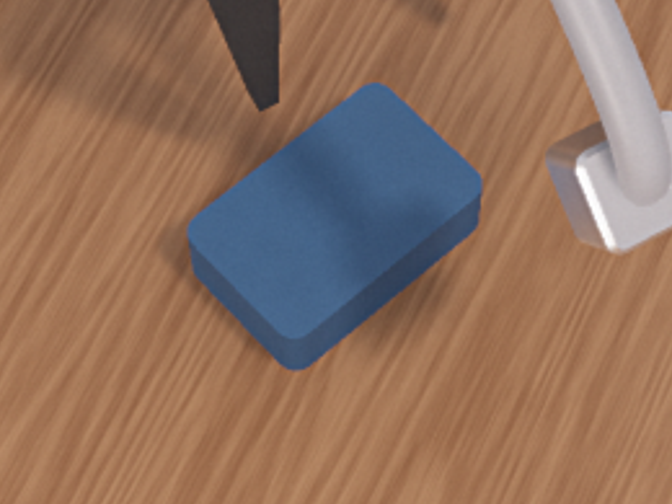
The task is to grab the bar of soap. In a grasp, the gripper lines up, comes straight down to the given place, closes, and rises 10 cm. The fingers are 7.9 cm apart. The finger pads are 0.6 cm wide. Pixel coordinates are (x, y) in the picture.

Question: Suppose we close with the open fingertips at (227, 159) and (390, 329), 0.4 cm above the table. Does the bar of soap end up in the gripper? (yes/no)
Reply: yes
